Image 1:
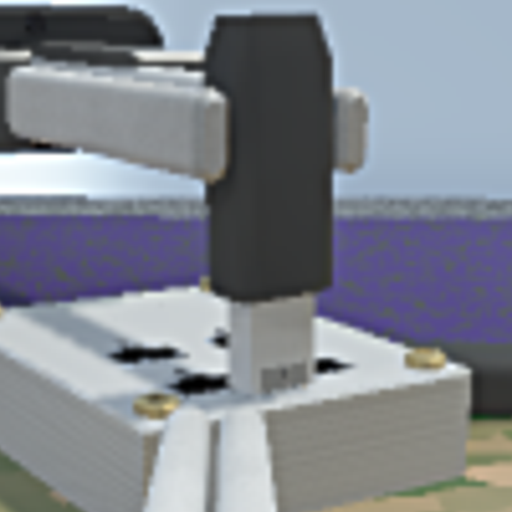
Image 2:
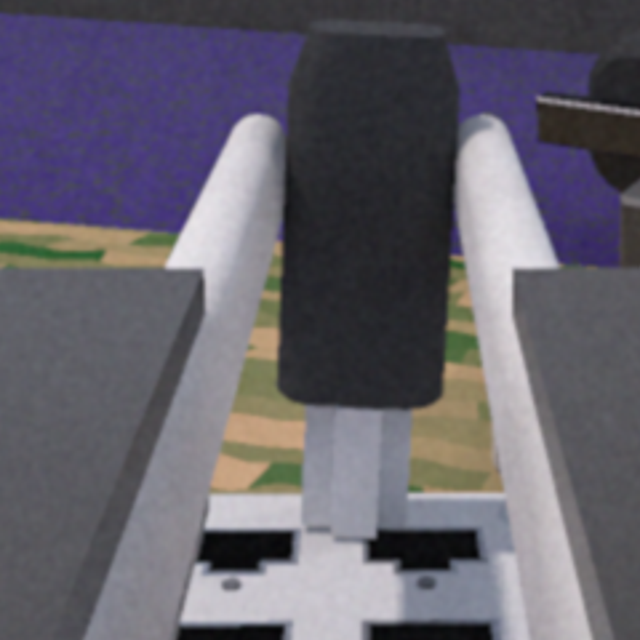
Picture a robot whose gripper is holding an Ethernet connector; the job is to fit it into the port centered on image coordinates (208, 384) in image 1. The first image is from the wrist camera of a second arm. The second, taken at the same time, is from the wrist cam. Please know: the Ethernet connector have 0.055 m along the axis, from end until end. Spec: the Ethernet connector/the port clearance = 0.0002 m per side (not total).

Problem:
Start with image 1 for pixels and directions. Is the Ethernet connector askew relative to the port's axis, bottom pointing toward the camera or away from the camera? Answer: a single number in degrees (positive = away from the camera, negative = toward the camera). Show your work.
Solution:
If it were straight, the Ethernet connector would be seen about 73° from end-on
It's seen about 72° from end-on
Its rear end leans 73 - 72 = 1° toward the camera, so its bottom points away from the camera
Final answer: 1
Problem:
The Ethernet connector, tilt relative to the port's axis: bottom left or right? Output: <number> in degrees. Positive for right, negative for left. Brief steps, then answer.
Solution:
Bottom at (272, 385)
50 mm back along its center line: (267, 53)
If it were straight, that would be at (283, 52)
The difference has a component of 16.0 px left
At about 6.97 px/mm, that's 16.0 / 6.97 = 2.3 mm
Its rear end leans asin(2.3 / 50) = 3° that way, so its bottom points right
Final answer: 3
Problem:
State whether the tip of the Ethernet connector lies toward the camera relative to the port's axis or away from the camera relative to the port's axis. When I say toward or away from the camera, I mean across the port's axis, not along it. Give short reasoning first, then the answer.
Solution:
Image 1: bottom at (272, 385), port at (208, 384)
Image 2: bottom at (354, 515), port at (423, 545)
Let g be the gap along the axis, d the offset away from image 1's camera, and s the offset to the right in image 1
s ≈ 9.8 mm
In image 1 it looks 0.1 mm out along the axis: 0.96 g + 0.29 d - 0.01 s = 0.1
In image 2 it looks 3.1 mm out along the axis: 0.89 g - 0.39 d + 0.24 s = 3.1
Solving: g = 0.5 mm, d = -0.9 mm
Final answer: toward
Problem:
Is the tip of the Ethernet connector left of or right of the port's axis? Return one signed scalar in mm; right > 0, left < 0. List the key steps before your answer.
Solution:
Bottom at (272, 385), port at (208, 384)
Gap along the axis ≈ 0.4 mm
Pushed straight in, it lands at (271, 388)
Its miss has a component of 63.5 px right
Scale that way ≈ 6.47 px/mm
Offset = 63.5 / 6.47 = 9.8 mm
Final answer: 9.8
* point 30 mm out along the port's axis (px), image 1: (212, 191)
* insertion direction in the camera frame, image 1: [-0.02, 0.97, 0.26]
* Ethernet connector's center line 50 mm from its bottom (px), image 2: (374, 77)
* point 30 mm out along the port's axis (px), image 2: (424, 277)
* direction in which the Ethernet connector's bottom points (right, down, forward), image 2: [-0.05, 0.99, 0.16]
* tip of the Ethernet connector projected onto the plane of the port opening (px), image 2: (354, 518)
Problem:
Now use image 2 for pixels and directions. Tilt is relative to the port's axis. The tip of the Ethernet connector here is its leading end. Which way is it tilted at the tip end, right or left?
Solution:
left
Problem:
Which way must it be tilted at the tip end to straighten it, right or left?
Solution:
right
